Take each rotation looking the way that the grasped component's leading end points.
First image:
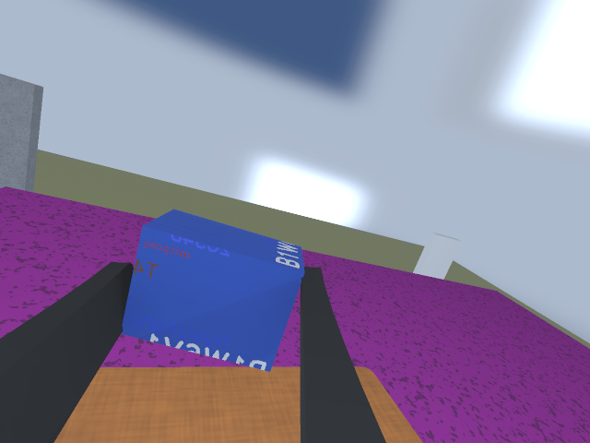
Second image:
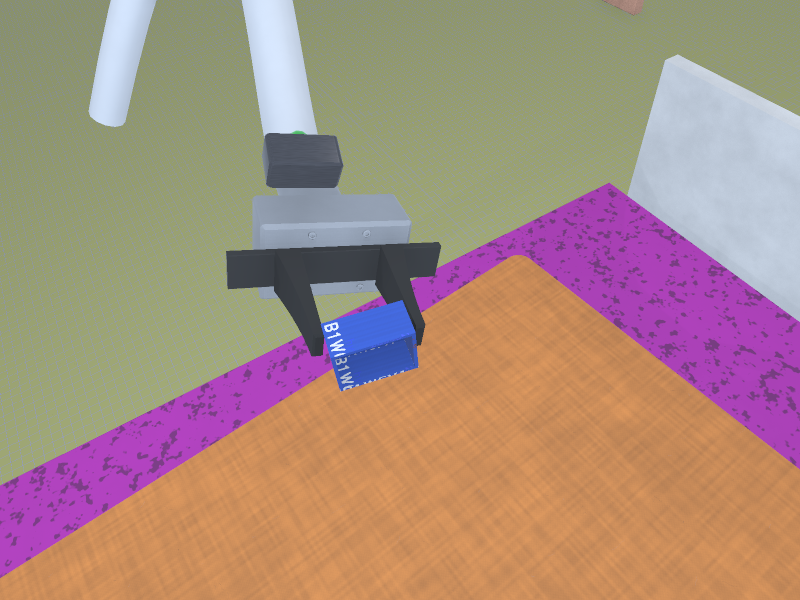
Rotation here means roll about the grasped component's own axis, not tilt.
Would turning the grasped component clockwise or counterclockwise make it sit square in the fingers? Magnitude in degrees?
Counterclockwise, 16°
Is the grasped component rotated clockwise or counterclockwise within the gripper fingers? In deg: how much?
Clockwise, 16°
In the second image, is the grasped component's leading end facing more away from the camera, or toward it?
Toward
